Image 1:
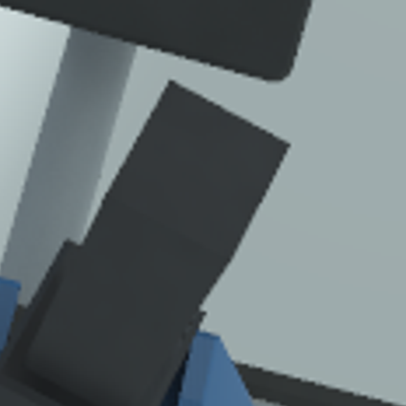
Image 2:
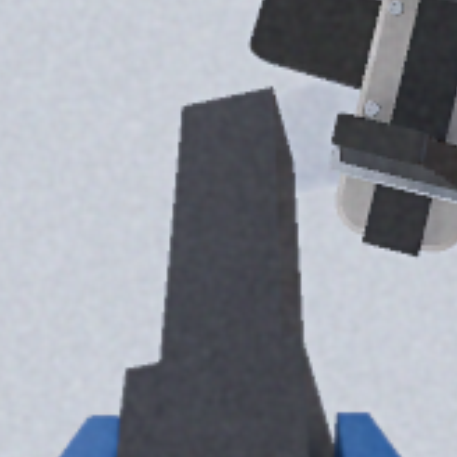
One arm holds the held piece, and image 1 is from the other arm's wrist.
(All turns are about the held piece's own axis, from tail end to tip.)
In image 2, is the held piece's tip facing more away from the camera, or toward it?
away

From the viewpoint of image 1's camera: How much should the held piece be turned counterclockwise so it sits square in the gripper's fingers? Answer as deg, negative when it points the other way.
+13.7

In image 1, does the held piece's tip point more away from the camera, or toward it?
toward
